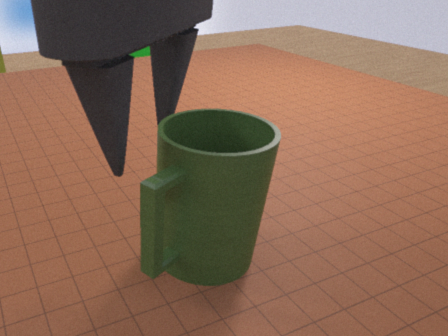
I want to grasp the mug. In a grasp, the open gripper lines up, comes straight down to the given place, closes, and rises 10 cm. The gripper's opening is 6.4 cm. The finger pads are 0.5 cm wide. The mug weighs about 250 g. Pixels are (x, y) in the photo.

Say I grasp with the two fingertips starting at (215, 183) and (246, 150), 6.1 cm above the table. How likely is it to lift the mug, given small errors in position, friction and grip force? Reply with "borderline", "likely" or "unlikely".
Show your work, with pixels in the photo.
Way in: clear.
The fingers overlap it by 4.2 cm from their tips.
Width at the pads: 0.3 cm
Once gripped, the pads press on it head-on.
Weight: about 250 g
Center of mass: (203, 208), 4.4 cm horizontally from the middle of where it's gripped
The pads can hold that.
Answer: likely
